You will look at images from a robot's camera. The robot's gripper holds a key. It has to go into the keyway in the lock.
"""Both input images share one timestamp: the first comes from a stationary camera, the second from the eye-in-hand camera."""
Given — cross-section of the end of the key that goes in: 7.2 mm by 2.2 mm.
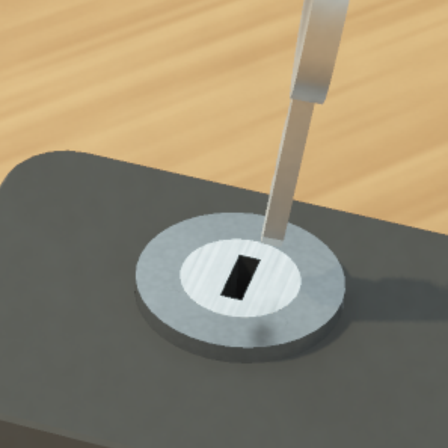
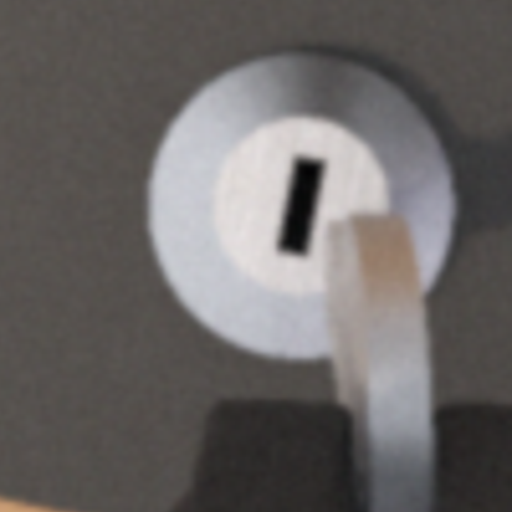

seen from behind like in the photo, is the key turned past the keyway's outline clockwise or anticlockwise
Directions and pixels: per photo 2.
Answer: anticlockwise

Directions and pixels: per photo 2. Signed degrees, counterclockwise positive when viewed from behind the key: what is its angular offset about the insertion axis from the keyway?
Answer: +10.8

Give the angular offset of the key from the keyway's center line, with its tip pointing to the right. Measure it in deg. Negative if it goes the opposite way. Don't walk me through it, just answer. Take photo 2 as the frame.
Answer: -5.6

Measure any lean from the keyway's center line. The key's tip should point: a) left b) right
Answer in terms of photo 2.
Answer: b

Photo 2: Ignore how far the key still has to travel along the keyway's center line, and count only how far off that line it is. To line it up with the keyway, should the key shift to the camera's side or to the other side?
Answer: the camera's side

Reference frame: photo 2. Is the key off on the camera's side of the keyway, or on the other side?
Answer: the other side
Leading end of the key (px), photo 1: (271,238)
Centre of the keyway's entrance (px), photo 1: (240,277)
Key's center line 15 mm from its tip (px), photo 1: (296,127)
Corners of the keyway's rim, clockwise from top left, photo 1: (239,254), (261,259), (242,301), (219,295)
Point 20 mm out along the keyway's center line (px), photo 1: (252,127)
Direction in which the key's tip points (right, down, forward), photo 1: [-0.14, 0.71, 0.69]
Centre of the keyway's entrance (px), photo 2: (301,205)
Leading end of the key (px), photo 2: (338,246)
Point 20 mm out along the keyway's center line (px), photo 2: (287,296)
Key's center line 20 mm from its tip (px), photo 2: (359,352)
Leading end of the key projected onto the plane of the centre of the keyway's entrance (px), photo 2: (340,218)
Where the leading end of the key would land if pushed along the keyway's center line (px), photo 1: (267,286)
